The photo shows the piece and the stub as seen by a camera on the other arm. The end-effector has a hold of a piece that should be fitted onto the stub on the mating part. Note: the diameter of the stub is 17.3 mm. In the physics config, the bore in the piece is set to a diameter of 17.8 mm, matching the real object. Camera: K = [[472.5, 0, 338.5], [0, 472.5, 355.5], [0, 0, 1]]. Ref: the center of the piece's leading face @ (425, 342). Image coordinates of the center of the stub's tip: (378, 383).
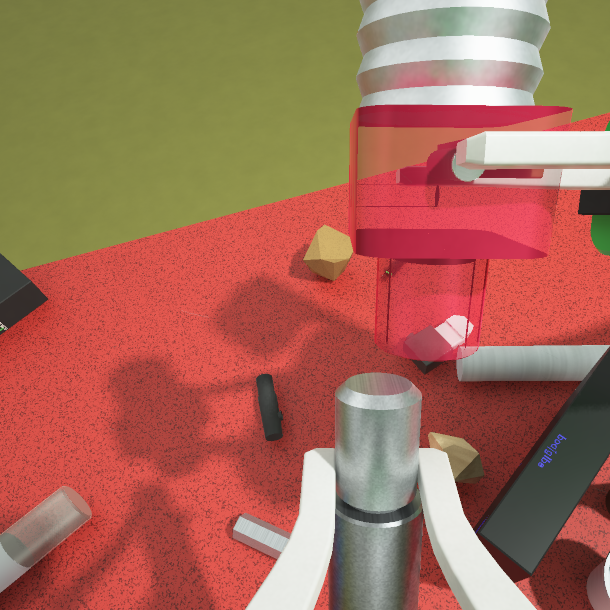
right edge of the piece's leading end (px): (478, 345)
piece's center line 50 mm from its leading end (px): (445, 91)
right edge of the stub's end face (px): (412, 384)
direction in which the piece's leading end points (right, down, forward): [-0.01, 0.93, 0.37]
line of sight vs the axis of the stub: 70 deg
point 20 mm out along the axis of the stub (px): (381, 282)
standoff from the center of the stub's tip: 4.4 mm
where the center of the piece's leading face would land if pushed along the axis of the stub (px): (424, 361)

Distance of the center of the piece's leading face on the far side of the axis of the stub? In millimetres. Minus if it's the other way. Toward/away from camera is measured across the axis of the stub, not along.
16.3

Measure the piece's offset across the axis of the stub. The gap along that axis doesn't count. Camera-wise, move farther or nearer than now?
Nearer

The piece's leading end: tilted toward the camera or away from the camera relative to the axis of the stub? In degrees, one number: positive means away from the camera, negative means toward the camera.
5

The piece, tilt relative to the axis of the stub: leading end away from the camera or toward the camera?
away

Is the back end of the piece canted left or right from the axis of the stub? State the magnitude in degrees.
right, 1 deg

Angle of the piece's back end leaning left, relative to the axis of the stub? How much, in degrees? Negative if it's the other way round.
-1
